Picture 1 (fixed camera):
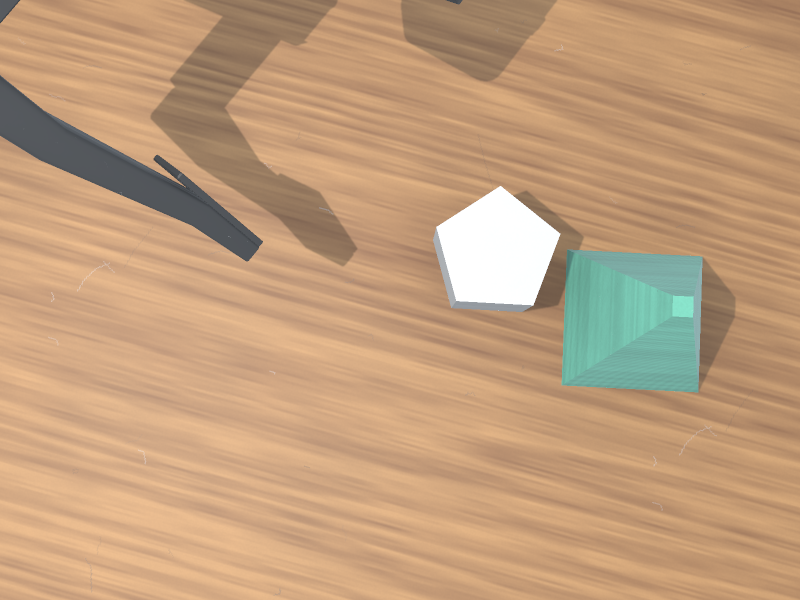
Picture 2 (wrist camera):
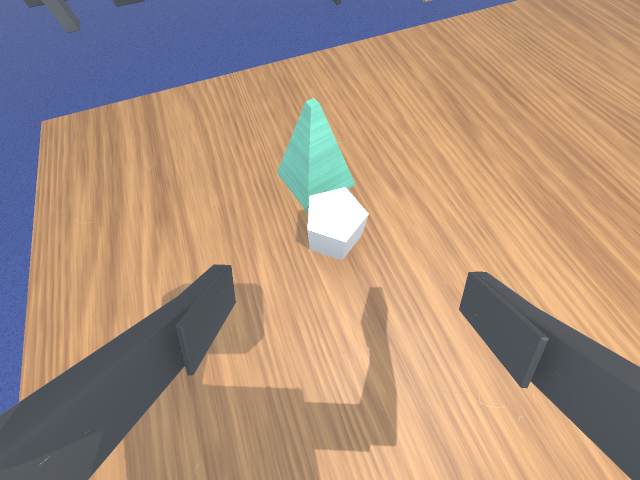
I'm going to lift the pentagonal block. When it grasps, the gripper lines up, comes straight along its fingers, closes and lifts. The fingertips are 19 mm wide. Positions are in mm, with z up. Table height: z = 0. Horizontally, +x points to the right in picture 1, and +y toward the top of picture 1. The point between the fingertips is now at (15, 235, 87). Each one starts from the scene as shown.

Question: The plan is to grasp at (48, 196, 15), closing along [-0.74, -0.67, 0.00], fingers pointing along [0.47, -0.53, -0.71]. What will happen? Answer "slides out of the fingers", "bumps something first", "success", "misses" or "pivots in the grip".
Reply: success

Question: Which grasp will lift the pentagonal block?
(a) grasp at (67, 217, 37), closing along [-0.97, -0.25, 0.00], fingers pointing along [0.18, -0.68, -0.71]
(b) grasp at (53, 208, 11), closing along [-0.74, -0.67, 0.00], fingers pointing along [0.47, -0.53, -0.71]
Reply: (b)

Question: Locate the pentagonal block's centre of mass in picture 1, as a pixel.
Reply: (493, 256)
